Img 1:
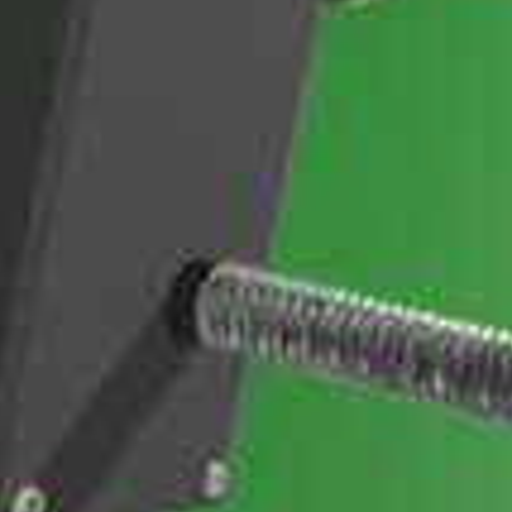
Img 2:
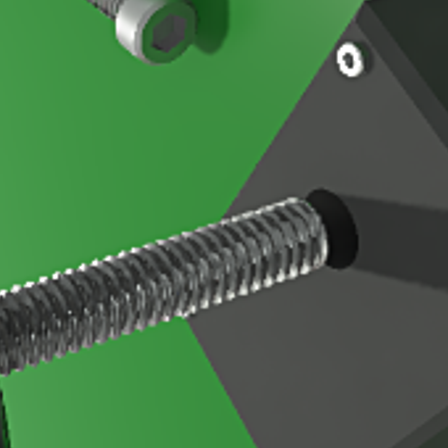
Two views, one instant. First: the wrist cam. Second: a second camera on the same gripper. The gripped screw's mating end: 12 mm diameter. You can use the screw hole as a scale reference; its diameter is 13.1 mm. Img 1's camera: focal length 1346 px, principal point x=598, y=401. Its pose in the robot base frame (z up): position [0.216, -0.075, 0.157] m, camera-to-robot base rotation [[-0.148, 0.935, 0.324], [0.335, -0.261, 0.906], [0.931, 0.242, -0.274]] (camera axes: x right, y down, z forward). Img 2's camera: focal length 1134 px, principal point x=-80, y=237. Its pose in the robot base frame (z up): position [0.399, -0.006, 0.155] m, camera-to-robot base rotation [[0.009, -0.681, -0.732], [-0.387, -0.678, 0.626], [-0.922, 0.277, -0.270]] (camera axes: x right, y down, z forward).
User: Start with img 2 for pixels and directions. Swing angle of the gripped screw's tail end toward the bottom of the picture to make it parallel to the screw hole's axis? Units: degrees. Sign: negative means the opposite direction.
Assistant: 0
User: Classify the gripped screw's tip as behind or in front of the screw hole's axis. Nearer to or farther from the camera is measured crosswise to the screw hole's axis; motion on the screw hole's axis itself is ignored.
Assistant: Behind
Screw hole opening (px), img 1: x=193, y=304
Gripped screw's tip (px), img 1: x=218, y=303
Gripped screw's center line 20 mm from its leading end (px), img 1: x=344, y=336
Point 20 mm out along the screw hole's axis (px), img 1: x=318, y=336
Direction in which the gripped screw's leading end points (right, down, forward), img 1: [-0.93, -0.24, 0.27]
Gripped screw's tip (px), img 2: x=306, y=233
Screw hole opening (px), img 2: x=329, y=229
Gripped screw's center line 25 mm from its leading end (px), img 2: x=166, y=279
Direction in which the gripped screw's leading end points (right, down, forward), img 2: [0.92, -0.28, 0.27]
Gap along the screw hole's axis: 3.3 mm
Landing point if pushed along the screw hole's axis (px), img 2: x=323, y=227
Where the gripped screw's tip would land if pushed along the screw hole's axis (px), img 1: x=198, y=298
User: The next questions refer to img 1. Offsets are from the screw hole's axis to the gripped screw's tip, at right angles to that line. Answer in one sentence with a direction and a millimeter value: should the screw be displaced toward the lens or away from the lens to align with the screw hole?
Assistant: It should be displaced 0.9 mm toward the lens.
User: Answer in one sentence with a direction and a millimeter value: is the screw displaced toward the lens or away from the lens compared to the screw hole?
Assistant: It is displaced 0.9 mm away from the lens.
